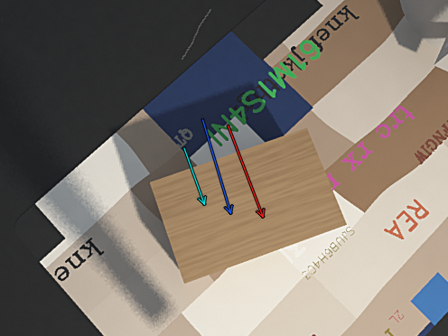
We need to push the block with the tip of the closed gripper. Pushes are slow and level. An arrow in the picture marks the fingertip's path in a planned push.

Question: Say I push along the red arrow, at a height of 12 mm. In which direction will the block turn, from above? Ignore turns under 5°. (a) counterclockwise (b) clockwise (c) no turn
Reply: b

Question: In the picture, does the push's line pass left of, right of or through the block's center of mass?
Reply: Right of it

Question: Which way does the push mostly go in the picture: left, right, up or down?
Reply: down

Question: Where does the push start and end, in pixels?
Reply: From (228, 125) to (262, 217)
